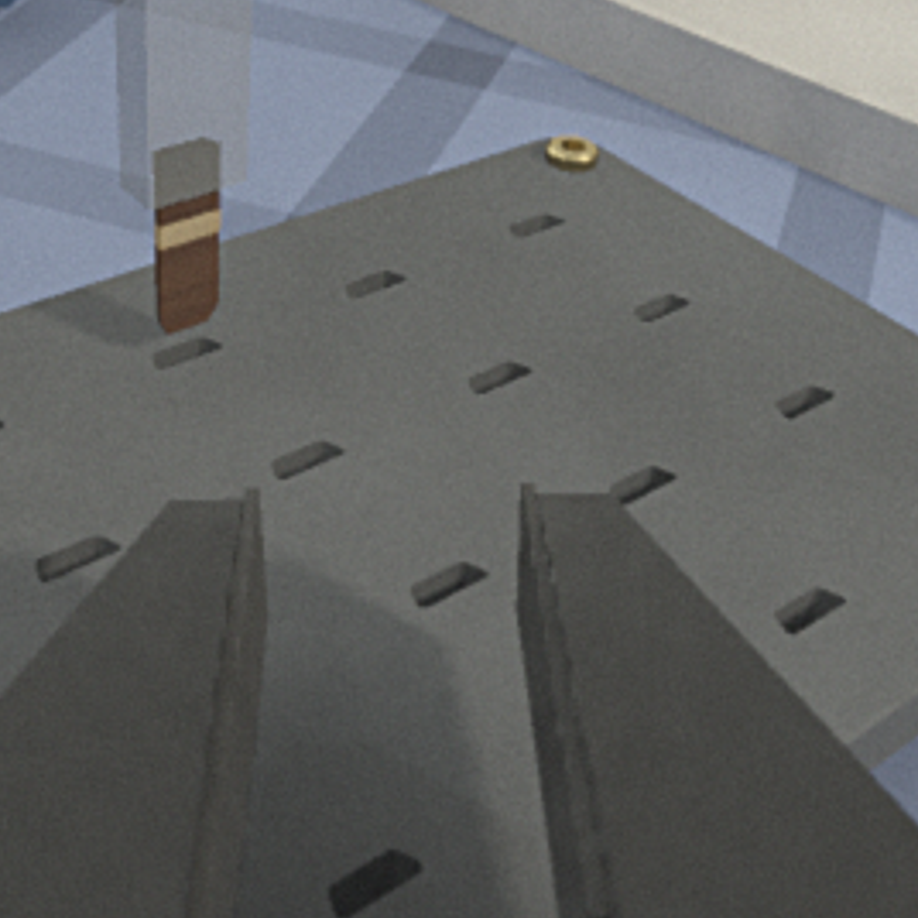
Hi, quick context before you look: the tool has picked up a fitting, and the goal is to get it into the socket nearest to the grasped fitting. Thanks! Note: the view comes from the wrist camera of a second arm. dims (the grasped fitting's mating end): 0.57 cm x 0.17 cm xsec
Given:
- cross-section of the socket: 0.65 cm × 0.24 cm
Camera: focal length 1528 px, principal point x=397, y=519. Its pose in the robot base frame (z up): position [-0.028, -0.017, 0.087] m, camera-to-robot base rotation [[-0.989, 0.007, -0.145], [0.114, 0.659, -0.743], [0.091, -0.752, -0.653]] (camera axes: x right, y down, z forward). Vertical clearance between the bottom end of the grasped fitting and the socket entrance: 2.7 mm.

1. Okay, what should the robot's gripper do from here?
It's lined up and straight, so slide it straight in.
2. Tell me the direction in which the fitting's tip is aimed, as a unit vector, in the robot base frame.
[0.00, 0.00, -1.00]
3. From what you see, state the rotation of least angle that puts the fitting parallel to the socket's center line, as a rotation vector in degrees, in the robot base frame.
[0, 0, 0]
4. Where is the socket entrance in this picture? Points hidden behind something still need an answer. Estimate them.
x=184, y=351
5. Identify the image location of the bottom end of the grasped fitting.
x=184, y=324
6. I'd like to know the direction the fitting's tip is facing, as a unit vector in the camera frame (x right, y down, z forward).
[-0.09, 0.75, 0.65]
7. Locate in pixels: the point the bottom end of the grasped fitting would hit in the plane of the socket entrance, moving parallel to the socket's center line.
x=184, y=351
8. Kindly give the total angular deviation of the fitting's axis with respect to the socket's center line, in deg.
0°
